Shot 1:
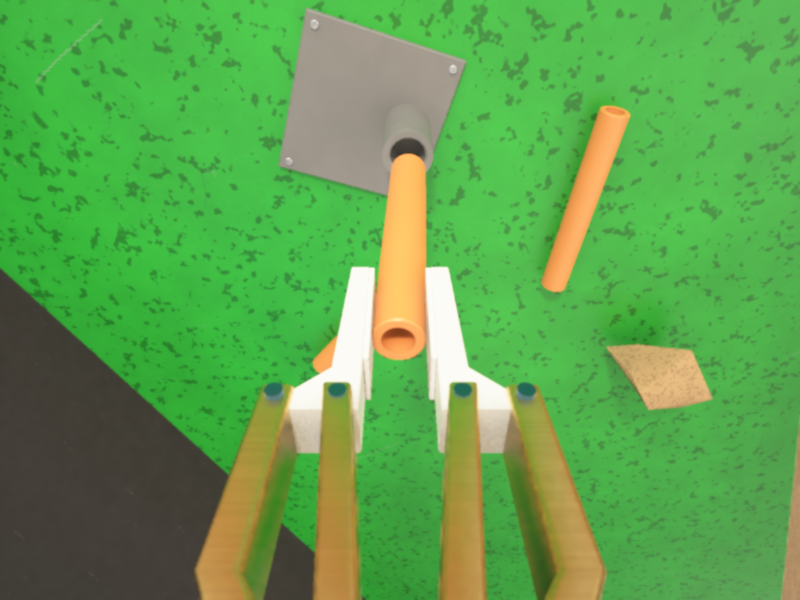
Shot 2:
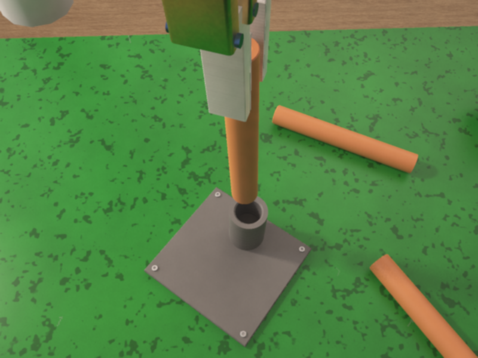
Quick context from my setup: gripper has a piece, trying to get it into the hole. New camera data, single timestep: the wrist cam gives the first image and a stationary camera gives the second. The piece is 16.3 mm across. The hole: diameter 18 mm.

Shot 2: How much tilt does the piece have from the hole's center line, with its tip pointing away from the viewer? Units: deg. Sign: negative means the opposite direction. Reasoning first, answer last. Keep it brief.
If it were straight, the piece would be seen about 29° from end-on
It's seen about 28° from end-on
Its back end leans 29 - 28 = 1° toward the viewer, so its tip points away from the viewer
Final answer: 1
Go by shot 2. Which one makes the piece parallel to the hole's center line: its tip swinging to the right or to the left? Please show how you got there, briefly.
Tip at (244, 192)
50 mm back along its center line: (243, 148)
If it were straight, that would be at (248, 146)
The difference has a component of 4.8 px to the left
At about 1.89 px/mm, that's 4.8 / 1.89 = 2.5 mm
Its back end leans asin(2.5 / 50) = 3° that way, so its tip points to the right
Final answer: Left
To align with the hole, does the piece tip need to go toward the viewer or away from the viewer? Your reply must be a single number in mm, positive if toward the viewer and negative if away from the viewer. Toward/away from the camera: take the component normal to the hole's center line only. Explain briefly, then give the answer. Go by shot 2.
Shot 2: tip at (244, 192), hole at (248, 211)
Shot 1: tip at (408, 170), hole at (407, 156)
Let g be the gap along the axis, d the offset away from shot 2's camera, and s the offset to the right in shot 2
s ≈ -3.5 mm
In shot 2 it looks 11.3 mm out along the axis: 0.46 g + 0.89 d + 0.01 s = 11.3
In shot 1 it looks 6.5 mm out along the axis: 0.42 g - 0.19 d + 0.89 s = 6.5
Solving: g = 23.2 mm, d = 0.7 mm
Final answer: 0.7
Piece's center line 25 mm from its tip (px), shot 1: (407, 194)
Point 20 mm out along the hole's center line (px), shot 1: (408, 174)
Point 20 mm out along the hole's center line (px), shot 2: (249, 196)
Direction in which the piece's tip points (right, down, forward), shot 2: [0.03, 0.50, 0.87]
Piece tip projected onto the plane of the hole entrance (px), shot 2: (243, 209)
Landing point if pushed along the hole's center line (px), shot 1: (407, 149)
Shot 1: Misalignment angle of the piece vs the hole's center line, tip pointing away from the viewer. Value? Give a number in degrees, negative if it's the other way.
3
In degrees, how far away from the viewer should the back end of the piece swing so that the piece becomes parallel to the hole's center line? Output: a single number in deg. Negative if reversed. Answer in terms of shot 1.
3
